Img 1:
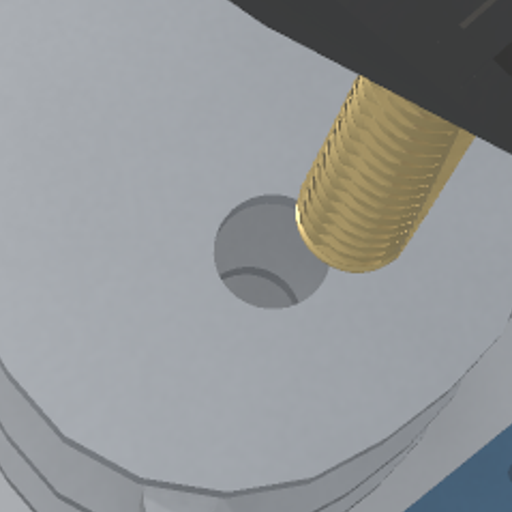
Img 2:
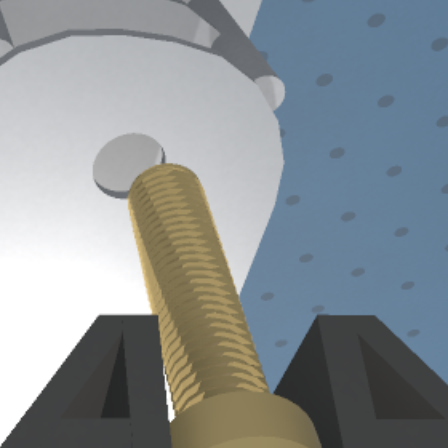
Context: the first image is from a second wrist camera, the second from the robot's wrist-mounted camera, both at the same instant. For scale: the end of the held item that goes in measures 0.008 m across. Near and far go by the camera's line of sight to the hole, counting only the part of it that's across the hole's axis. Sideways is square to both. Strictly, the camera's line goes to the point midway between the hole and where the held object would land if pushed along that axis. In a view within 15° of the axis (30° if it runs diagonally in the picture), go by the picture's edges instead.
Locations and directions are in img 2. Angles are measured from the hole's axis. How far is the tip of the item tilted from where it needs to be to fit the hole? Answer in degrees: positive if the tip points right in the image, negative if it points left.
+5.6°
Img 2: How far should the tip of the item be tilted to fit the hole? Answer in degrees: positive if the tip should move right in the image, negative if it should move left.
-5.6°
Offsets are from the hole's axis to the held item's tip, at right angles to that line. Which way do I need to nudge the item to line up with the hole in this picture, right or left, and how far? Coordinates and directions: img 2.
Left, 2.2 mm
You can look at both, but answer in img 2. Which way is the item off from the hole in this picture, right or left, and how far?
Right, 2.2 mm
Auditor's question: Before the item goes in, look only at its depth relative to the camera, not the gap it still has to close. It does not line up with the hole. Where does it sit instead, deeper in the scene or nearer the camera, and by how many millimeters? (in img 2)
Nearer the camera, 4.1 mm
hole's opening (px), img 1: (273, 250)
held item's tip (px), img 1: (352, 219)
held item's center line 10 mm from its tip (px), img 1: (394, 144)
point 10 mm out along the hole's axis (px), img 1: (293, 196)
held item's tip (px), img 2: (164, 194)
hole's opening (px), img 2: (129, 166)
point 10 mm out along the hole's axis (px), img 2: (149, 211)
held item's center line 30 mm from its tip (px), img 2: (215, 379)
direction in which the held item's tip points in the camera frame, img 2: [-0.01, -0.60, 0.80]
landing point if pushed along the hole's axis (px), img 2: (133, 130)
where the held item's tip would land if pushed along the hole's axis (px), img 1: (317, 295)
